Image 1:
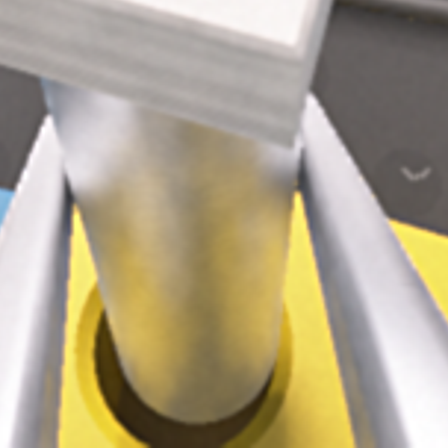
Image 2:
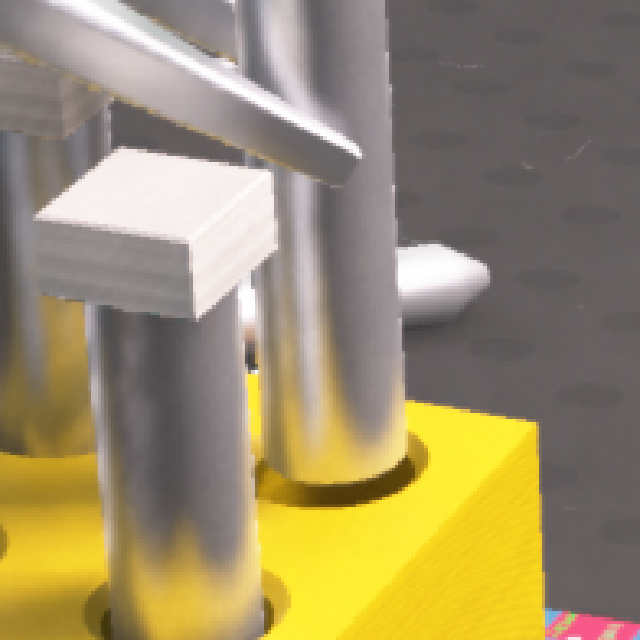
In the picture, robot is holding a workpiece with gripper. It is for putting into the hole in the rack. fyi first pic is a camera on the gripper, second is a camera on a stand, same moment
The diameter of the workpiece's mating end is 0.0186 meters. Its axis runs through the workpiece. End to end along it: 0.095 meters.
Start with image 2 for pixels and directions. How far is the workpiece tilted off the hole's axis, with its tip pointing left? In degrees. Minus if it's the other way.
0
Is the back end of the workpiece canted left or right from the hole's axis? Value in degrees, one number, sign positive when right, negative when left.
0
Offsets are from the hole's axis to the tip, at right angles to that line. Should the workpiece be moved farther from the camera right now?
Yes
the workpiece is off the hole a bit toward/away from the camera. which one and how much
toward, 2 mm
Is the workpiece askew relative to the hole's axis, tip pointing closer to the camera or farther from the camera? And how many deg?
0 degrees
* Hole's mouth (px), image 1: (183, 344)
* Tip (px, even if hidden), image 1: (197, 332)
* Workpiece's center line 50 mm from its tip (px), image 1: (184, 162)
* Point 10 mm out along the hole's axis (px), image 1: (181, 319)
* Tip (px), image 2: (335, 457)
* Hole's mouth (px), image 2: (331, 461)
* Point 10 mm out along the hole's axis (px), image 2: (327, 393)
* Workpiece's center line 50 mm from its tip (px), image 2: (315, 106)
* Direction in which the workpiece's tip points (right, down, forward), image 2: [0.01, 0.90, 0.44]
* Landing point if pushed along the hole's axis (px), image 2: (336, 467)
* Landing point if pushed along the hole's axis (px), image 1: (197, 336)
